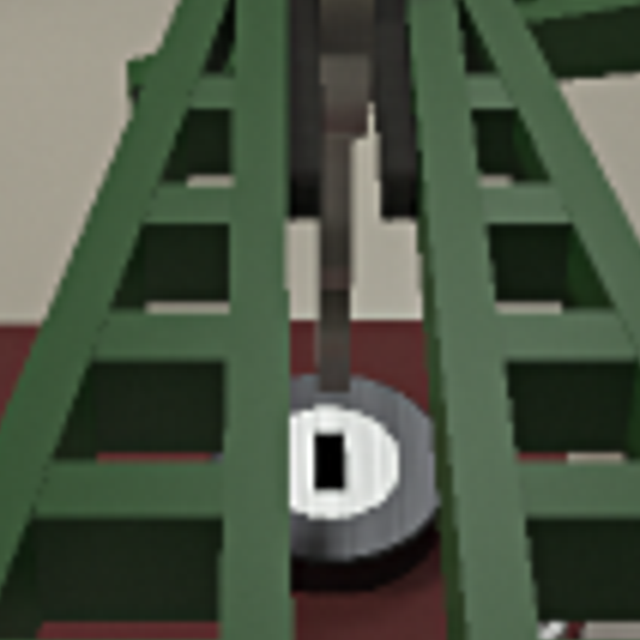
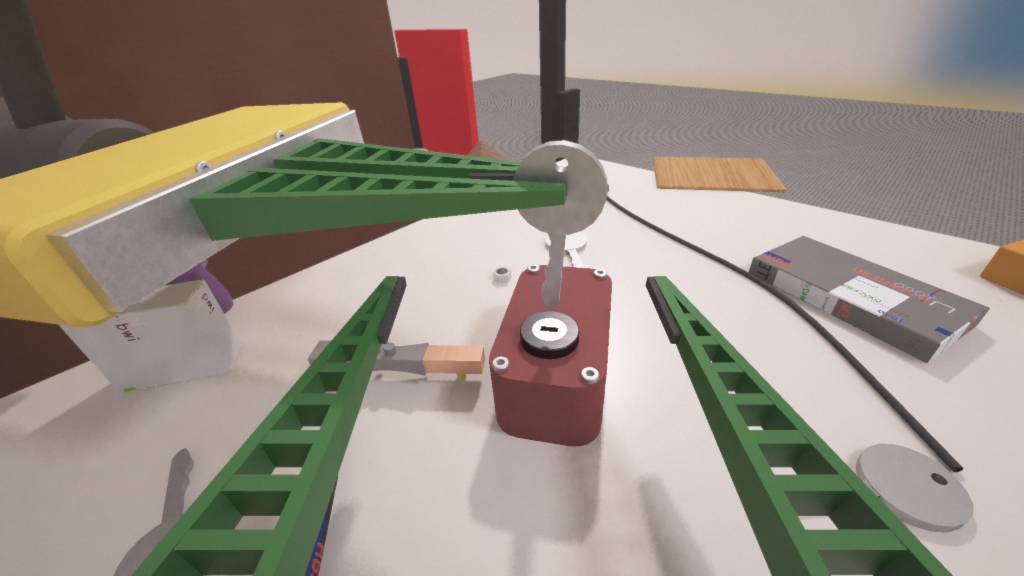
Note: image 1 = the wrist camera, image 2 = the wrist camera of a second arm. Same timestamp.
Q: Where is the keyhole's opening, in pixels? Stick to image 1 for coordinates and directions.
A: (329, 461)

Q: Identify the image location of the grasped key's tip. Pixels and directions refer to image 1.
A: (333, 383)

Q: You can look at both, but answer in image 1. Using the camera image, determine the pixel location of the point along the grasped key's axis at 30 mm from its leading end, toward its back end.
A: (338, 97)

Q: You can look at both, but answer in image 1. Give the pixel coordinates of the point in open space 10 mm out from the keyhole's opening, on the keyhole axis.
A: (331, 384)

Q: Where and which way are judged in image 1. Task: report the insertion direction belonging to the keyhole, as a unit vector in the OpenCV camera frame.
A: [0.00, 0.81, 0.58]

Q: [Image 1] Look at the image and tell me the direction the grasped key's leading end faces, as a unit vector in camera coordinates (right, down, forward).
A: [0.00, 0.86, 0.52]

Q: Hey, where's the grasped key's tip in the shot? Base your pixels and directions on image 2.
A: (549, 307)

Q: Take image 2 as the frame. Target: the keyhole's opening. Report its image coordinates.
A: (549, 329)

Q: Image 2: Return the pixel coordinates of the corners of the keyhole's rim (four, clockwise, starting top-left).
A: (541, 325), (559, 327), (557, 332), (539, 330)

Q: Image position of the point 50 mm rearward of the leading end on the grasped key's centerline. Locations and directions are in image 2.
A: (561, 166)

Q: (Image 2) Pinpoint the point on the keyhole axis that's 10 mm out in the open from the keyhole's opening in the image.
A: (549, 307)

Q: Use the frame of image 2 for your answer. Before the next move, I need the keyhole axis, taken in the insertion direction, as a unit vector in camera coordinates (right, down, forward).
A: [0.06, 0.82, 0.57]

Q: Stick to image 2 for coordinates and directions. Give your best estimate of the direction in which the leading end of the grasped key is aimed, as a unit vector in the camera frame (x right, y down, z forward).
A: [-0.02, 0.81, 0.59]

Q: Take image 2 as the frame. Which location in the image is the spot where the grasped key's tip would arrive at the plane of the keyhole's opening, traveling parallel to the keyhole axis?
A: (549, 329)

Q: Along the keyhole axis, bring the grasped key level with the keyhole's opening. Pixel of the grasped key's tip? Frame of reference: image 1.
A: (331, 461)

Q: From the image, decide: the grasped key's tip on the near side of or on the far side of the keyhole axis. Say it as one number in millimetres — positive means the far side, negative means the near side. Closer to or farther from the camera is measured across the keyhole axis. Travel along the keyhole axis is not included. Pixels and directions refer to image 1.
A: 0.0

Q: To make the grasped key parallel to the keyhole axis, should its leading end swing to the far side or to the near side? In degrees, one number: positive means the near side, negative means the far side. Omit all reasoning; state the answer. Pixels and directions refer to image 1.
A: -4

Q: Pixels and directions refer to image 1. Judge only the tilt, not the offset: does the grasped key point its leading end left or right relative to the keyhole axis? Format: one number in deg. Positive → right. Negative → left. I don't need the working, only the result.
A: 0

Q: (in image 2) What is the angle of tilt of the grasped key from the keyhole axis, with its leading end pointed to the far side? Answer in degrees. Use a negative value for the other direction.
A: 1
